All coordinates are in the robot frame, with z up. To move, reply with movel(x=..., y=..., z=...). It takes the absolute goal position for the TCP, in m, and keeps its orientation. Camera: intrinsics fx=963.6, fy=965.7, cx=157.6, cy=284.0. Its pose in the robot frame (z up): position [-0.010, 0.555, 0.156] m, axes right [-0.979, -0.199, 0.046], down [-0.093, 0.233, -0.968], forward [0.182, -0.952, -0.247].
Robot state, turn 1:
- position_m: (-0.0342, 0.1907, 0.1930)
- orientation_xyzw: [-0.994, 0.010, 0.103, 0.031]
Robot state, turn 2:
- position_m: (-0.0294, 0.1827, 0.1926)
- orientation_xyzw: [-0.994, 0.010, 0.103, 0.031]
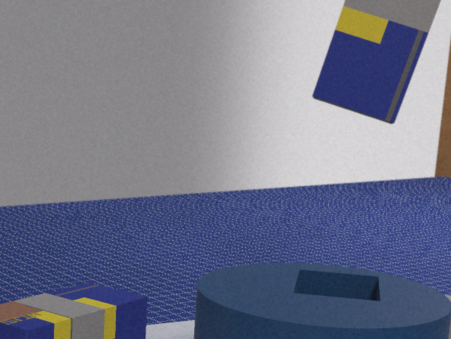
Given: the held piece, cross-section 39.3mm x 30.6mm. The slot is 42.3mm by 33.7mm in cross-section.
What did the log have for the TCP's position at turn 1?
(-0.0342, 0.1907, 0.1930)

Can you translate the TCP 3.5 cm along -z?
movel(x=-0.0294, y=0.1827, z=0.1576)
